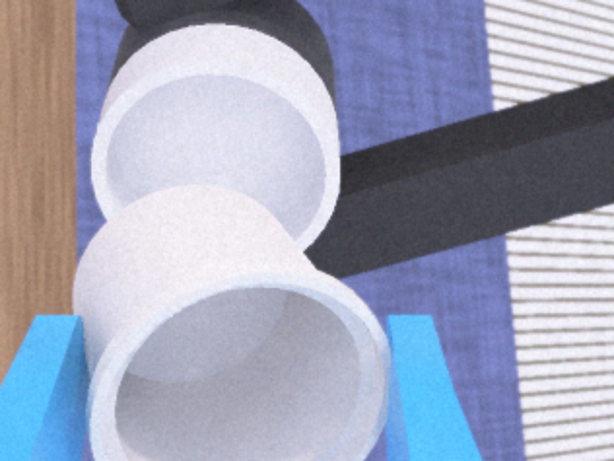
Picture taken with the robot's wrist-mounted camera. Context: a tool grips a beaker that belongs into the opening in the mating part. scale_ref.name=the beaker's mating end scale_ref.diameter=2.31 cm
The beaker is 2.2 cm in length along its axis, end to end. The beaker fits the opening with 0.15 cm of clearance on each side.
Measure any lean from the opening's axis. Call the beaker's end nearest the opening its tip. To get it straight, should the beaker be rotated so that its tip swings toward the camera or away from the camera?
Toward the camera

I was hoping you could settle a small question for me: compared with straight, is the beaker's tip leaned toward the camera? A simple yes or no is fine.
No

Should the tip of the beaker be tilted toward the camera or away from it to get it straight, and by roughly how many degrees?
Toward the camera, 6.7°

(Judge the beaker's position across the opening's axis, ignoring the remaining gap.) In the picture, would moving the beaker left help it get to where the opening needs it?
No

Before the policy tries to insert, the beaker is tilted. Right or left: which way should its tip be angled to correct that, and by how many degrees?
Right, 17.3 degrees

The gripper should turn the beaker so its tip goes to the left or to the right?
So the tip goes to the right.

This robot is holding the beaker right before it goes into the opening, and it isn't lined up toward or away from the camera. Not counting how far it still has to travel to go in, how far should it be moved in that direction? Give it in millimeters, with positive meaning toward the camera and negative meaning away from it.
-1.4 mm

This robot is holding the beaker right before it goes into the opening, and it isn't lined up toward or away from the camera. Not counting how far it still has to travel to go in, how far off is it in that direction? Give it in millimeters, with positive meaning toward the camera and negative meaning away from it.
+1.4 mm

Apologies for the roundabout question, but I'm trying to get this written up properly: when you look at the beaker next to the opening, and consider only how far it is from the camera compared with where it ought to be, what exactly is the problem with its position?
It's too close to the camera
